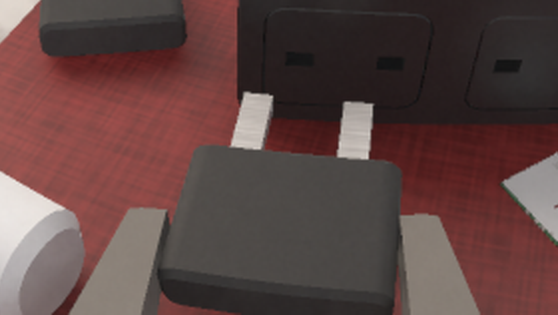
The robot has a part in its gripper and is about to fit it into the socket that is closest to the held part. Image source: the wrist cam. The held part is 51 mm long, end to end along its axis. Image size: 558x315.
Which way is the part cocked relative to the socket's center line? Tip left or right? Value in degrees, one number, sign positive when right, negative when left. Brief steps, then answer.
Tip at [308, 103]
50 mm back along its center line: [273, 300]
If it were straight, that would be at [303, 299]
The difference has a component of 30.1 px left
At about 5.7 px/mm, that's 30.1 / 5.7 = 5.3 mm
Its back end leans asin(5.3 / 50) = 6° that way, so its tip points right
=> 6
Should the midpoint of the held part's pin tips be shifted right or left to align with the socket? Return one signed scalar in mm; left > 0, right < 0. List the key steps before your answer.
Tip at [308, 103], socket at [345, 61]
Gap along the axis ≈ 17.4 mm
Pushed straight in, it lands at [310, 51]
Its miss has a component of 35.3 px left
Scale that way ≈ 4.18 px/mm
Offset = 35.3 / 4.18 = 8.4 mm
=> -8.4
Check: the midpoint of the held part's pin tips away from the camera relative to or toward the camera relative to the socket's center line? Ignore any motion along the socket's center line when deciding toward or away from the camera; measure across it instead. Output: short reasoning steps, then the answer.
Tip at [308, 103], socket at [345, 61]
Gap along the axis ≈ 17.4 mm
Pushed straight in, it lands at [310, 51]
Its miss has a component of 10.8 px toward the camera
Scale that way ≈ 3.05 px/mm
Offset = 10.8 / 3.05 = 3.5 mm
=> Toward
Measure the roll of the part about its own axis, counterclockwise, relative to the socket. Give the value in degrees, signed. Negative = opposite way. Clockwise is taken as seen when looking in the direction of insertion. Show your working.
Across its tip, its midline runs from [245, 97] to [372, 108]
Matched to the socket, that would run from [245, 94] to [372, 110]
So it's rolled about 3° counterclockwise
=> 3
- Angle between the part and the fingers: 10°
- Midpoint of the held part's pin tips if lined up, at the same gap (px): [346, 113]
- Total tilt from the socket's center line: 6°
